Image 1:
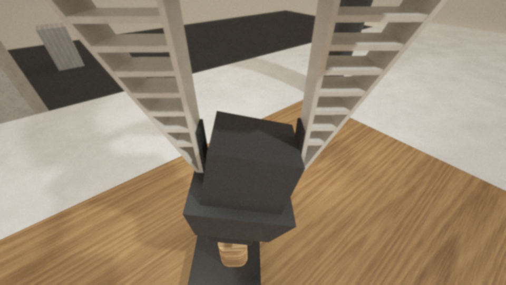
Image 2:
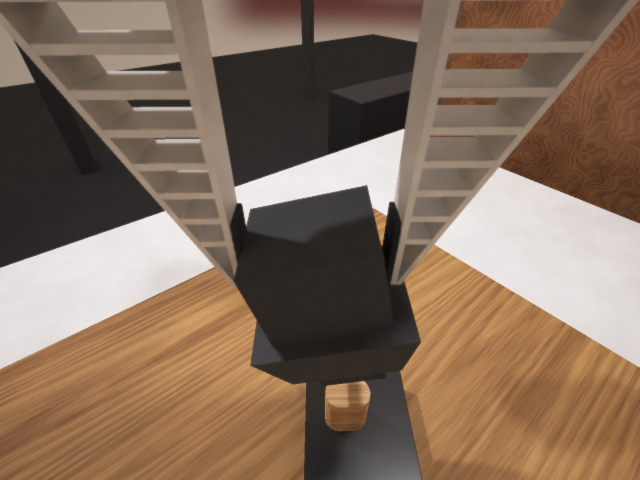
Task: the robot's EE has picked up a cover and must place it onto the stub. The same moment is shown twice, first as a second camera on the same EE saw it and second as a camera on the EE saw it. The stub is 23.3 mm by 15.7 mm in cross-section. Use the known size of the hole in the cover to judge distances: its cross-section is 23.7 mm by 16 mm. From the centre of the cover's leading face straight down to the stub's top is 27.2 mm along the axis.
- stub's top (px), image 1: (232, 241)
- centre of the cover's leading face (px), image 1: (230, 227)
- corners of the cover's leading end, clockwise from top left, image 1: (210, 210), (251, 215), (251, 245), (205, 241)
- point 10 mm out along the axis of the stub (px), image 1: (231, 235)
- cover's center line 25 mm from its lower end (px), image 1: (236, 206)
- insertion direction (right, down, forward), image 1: [0.00, 0.77, 0.64]
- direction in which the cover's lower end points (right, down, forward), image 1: [-0.22, 0.77, 0.59]
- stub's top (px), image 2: (347, 392)
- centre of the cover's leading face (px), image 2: (350, 358)
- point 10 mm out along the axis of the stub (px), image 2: (348, 382)
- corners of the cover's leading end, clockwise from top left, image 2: (317, 341), (379, 332), (387, 378), (318, 387)
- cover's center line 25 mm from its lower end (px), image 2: (340, 329)
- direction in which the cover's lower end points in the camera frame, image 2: [0.22, 0.73, 0.65]
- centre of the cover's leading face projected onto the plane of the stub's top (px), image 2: (347, 386)
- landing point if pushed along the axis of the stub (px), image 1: (232, 245)
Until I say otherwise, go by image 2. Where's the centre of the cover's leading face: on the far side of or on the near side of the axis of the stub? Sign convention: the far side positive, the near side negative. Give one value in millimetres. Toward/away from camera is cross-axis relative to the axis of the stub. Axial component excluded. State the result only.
+2.8
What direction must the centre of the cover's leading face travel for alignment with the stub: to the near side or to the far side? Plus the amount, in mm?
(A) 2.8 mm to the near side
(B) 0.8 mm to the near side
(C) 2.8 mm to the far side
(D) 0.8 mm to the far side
A
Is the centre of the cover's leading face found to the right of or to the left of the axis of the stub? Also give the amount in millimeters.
0.6 mm left
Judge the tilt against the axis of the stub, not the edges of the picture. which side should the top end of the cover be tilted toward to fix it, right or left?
right
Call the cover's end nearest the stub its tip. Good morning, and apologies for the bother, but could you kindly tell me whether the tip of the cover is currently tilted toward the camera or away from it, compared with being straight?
Away
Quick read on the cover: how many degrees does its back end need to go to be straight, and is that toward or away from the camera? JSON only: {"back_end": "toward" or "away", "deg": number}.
{"back_end": "away", "deg": 4}
